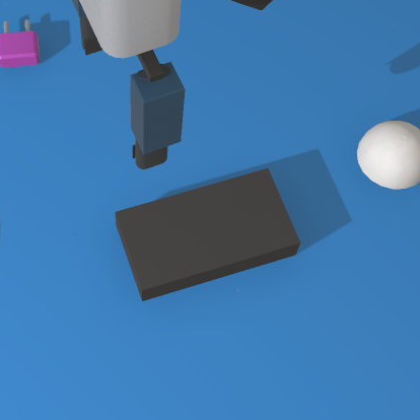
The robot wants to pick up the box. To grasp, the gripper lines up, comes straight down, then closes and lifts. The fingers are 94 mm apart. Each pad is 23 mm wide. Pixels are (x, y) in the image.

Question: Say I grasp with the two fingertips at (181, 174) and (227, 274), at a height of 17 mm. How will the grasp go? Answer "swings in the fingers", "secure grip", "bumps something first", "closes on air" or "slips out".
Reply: secure grip
